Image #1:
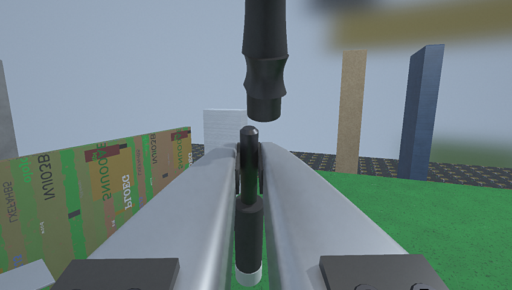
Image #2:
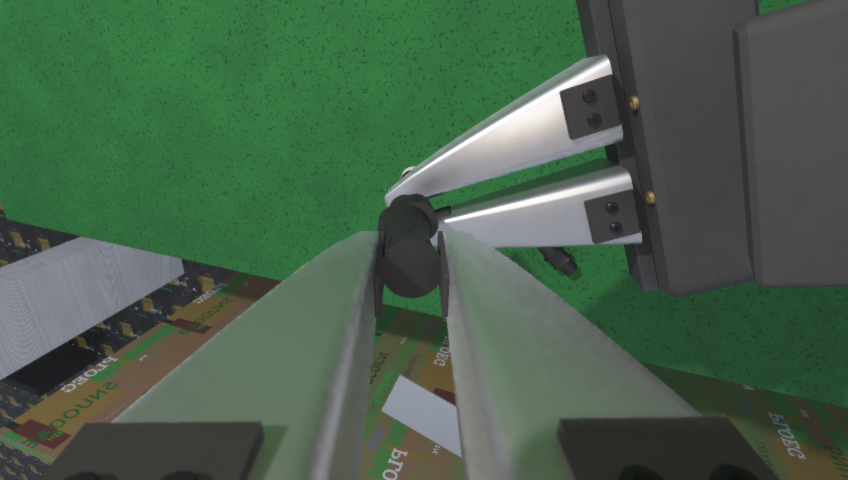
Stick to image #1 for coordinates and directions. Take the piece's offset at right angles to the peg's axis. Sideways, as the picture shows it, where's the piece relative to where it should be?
Too far right

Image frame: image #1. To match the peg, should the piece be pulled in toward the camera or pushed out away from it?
Pushed out

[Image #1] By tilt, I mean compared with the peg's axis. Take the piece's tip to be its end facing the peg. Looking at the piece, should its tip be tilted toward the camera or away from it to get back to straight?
toward
